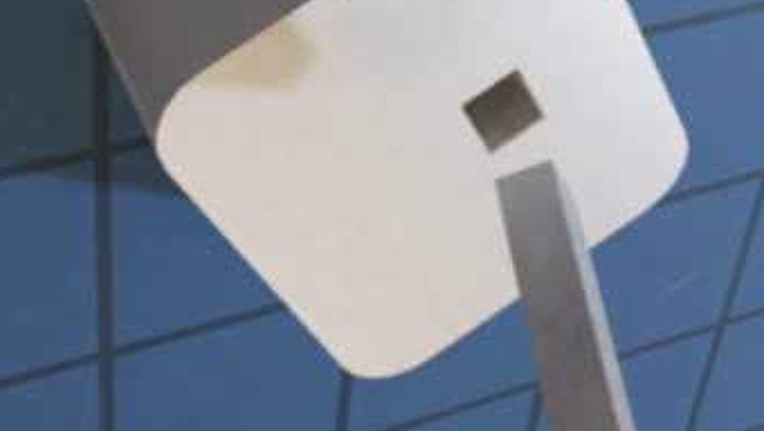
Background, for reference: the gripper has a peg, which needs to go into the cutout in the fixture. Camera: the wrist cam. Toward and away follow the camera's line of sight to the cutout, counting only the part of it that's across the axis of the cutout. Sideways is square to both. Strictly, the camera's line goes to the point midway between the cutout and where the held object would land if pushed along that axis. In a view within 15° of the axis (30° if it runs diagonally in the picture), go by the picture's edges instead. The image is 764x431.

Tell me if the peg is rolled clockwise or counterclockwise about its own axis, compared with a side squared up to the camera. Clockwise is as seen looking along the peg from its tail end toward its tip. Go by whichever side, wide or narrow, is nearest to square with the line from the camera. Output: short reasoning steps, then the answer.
Across its tip, its midline runs from (507, 200) to (563, 180)
Square to the camera, that would run from (505, 197) to (564, 183)
So it's rolled about 10° counterclockwise
So: counterclockwise
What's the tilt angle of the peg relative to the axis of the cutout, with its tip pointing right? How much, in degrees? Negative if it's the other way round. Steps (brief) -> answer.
Tip at (535, 190)
20 mm back along its center line: (576, 362)
If it were straight, that would be at (635, 331)
The difference has a component of 66.7 px left
At about 10.73 px/mm, that's 66.7 / 10.73 = 6.2 mm
Its tail end leans asin(6.2 / 20) = 18° that way, so its tip points right
So: 18
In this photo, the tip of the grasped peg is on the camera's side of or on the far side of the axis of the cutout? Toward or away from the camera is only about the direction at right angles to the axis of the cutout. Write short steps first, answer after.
Tip at (535, 190), cutout at (503, 112)
Gap along the axis ≈ 15.0 mm
Pushed straight in, it lands at (470, 100)
Its miss has a component of 29.5 px towards the camera
Scale that way ≈ 5.9 px/mm
Offset = 29.5 / 5.9 = 5.0 mm
So: camera's side
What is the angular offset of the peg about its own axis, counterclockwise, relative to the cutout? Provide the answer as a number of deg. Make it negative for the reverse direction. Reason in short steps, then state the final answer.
Across its tip, its midline runs from (507, 200) to (563, 180)
Matched to the cutout, that would run from (507, 200) to (563, 180)
So it's rolled about 0°
So: 0
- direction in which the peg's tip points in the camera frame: [-0.17, -0.71, 0.68]
